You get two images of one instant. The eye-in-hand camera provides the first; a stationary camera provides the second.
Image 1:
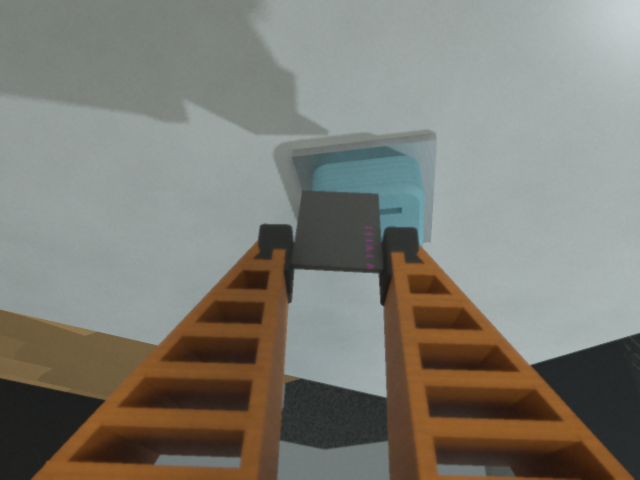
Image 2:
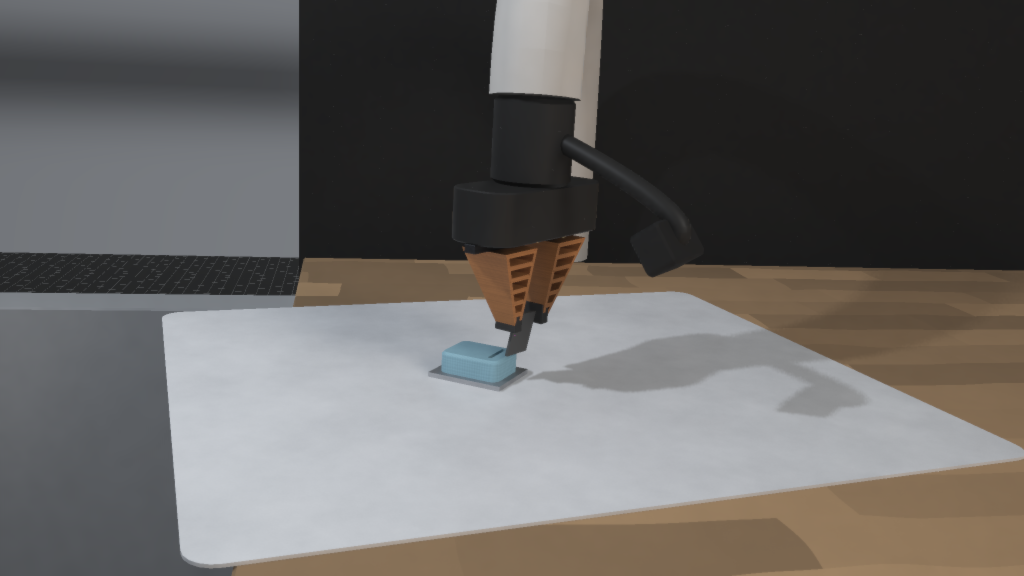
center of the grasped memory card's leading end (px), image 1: (340, 194)
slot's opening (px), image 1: (364, 213)
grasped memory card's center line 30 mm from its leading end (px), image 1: (336, 263)
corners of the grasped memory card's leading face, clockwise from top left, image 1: (302, 189), (378, 193), (377, 198), (302, 195)
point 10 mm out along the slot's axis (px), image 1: (365, 237)
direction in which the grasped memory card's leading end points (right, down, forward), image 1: [0.06, -0.69, 0.72]
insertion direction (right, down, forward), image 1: [0.03, -0.82, 0.58]
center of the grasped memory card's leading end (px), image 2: (515, 353)
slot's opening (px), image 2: (497, 353)
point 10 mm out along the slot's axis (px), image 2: (497, 340)
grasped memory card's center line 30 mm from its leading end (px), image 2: (524, 315)
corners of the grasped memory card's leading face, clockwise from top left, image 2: (504, 355), (523, 349), (526, 350), (507, 356)
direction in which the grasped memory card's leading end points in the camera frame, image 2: [-0.22, 0.93, 0.31]
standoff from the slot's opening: 0.7 mm
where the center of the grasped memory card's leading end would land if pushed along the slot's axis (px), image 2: (515, 354)
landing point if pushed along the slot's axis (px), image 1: (340, 192)

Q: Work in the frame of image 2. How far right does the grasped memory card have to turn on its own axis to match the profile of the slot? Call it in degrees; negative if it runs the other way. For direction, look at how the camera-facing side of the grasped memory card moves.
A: 10.2

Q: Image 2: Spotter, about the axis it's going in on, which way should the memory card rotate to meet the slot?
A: Counterclockwise

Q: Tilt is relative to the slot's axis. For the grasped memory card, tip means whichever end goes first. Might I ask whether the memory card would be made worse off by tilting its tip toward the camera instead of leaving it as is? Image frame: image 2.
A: No

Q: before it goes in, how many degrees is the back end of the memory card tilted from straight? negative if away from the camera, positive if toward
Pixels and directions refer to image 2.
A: +4.7°

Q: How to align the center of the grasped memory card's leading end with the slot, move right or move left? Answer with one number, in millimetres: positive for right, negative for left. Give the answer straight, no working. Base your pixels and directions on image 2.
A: -13.4

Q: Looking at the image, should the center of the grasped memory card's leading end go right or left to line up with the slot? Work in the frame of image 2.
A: left

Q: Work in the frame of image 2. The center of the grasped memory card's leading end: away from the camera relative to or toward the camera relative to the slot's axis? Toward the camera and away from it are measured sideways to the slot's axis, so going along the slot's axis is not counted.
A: away

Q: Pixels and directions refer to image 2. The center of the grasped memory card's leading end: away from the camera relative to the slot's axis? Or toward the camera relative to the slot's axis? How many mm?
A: away, 1.0 mm

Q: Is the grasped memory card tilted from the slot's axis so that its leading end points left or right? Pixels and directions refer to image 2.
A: left

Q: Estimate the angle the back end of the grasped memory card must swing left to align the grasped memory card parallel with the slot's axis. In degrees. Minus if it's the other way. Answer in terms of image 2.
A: 9.9

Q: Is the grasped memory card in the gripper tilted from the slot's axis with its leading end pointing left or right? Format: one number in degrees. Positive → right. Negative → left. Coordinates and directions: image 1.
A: 1.1

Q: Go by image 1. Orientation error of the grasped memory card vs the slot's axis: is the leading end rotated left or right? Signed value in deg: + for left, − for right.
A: -1.1

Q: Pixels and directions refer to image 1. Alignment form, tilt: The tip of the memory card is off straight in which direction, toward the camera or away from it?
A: The tip is off straight by 10.9° away from the camera.

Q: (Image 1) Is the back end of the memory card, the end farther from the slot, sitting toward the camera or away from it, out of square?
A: Toward the camera
